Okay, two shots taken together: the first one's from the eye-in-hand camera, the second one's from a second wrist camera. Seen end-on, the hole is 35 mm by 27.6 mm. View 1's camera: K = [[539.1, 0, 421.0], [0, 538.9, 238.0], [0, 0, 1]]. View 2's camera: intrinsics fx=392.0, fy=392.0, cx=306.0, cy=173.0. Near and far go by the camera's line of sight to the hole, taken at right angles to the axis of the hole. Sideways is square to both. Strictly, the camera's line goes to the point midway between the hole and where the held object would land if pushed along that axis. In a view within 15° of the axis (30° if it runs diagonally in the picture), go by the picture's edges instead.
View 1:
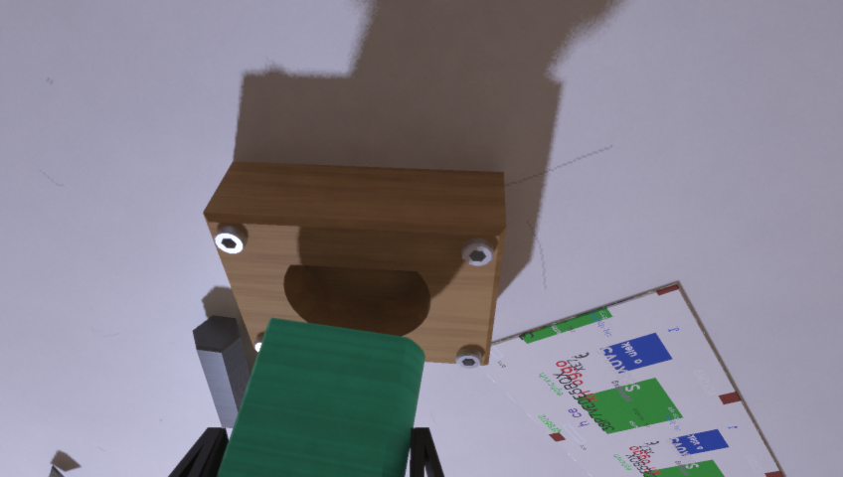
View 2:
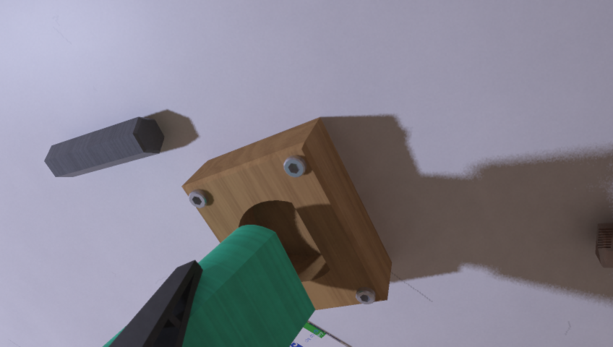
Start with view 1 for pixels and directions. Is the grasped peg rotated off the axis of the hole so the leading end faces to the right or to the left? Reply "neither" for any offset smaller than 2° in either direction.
neither
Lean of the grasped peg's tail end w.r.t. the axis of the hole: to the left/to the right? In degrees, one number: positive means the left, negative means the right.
1
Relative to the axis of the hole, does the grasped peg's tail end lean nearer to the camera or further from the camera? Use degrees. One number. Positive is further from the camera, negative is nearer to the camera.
17
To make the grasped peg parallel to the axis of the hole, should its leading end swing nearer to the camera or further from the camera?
Further
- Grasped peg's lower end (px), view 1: [346, 344]
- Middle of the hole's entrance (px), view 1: [357, 297]
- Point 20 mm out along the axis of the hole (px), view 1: [341, 369]
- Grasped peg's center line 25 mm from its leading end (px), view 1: [316, 465]
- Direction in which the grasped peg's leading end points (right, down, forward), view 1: [0.17, -0.85, 0.50]
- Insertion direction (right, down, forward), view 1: [0.08, -0.68, 0.73]
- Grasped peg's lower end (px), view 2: [273, 271]
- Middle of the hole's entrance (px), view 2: [286, 243]
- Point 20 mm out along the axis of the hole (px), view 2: [265, 286]
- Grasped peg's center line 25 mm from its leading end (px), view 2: [217, 332]
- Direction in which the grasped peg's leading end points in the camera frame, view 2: [0.53, -0.47, 0.70]
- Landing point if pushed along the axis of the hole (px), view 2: [286, 243]
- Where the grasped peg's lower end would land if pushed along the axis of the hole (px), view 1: [357, 297]
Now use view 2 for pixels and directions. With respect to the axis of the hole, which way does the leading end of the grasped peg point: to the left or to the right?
Right
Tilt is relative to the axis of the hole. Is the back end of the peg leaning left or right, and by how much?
Left, 15°
